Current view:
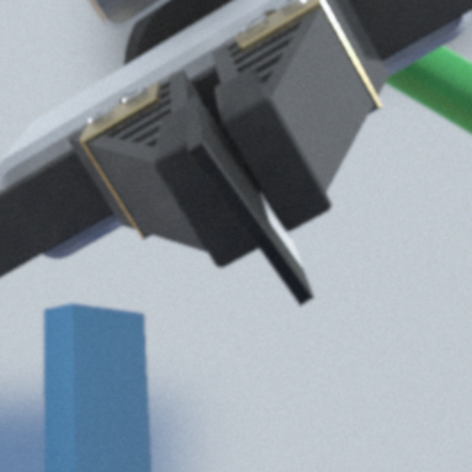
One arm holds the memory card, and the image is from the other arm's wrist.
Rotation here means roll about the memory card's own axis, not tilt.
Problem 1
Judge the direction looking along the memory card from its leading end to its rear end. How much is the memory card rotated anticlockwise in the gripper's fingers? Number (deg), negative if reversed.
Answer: +4
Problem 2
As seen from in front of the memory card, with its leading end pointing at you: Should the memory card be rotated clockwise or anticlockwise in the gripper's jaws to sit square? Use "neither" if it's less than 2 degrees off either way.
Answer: Clockwise
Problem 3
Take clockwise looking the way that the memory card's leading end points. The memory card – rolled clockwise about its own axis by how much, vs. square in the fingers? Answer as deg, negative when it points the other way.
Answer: +4
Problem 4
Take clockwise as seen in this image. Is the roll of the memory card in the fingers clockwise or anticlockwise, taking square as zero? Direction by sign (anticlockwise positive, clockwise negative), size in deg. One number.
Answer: +4
